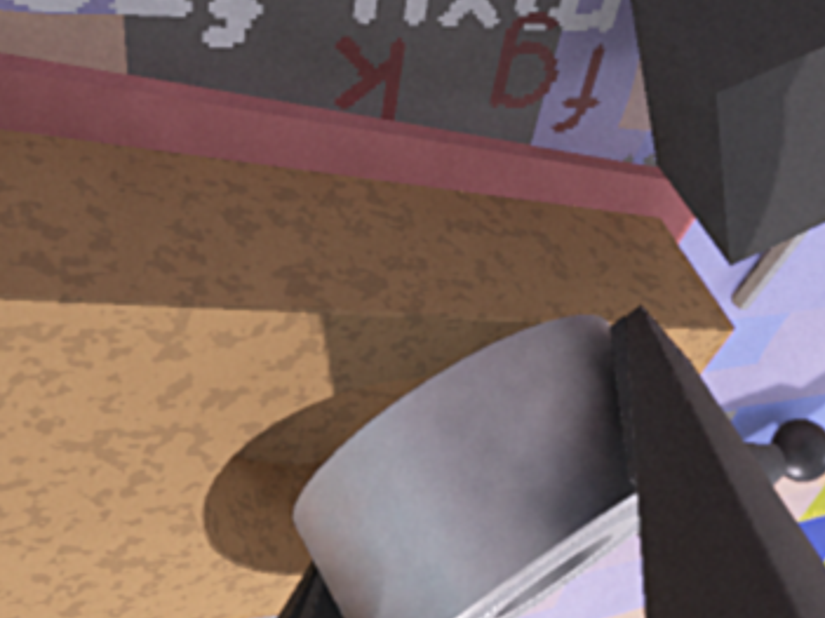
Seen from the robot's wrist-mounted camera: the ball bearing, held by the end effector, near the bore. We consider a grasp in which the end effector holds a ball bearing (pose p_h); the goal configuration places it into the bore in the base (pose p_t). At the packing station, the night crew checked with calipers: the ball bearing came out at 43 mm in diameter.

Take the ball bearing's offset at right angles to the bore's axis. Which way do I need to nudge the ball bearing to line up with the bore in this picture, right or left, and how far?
Left, 13.0 mm
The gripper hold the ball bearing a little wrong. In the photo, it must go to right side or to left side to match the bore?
Left side
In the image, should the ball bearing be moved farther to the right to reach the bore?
No
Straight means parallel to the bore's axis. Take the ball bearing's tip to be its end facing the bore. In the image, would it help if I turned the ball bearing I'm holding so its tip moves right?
Yes
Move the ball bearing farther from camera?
Yes
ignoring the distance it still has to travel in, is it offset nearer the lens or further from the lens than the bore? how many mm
nearer the lens, 19.2 mm
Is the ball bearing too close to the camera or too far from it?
Too close
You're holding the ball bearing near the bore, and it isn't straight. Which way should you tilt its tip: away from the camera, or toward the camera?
away
